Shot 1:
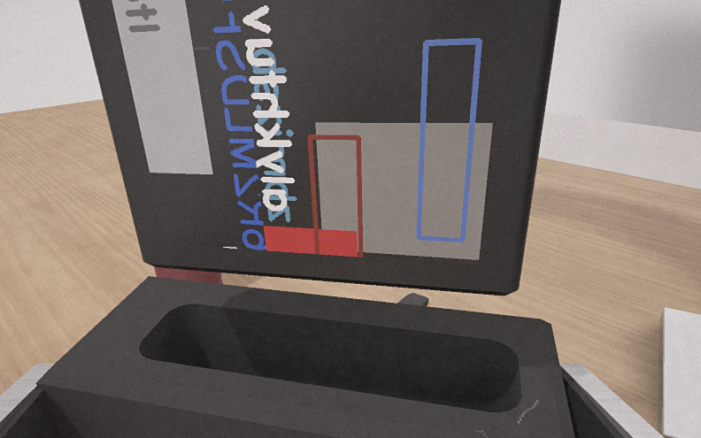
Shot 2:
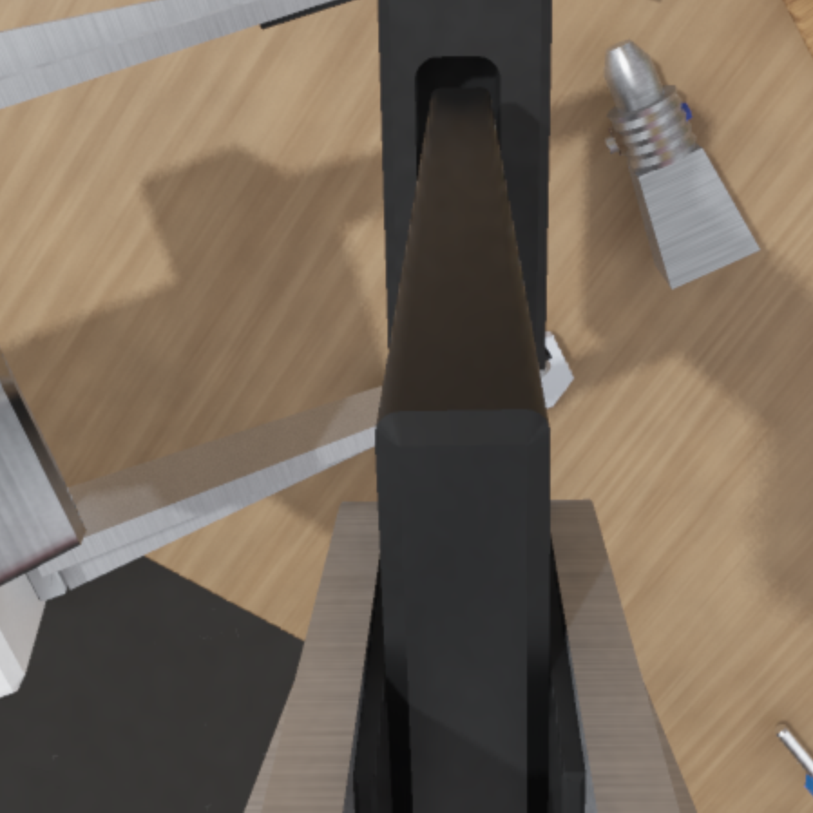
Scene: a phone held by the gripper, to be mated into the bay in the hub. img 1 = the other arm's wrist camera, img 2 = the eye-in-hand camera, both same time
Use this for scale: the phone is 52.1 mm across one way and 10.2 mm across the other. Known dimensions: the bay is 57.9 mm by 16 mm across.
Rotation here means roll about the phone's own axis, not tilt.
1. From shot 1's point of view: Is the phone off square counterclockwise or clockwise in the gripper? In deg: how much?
0°
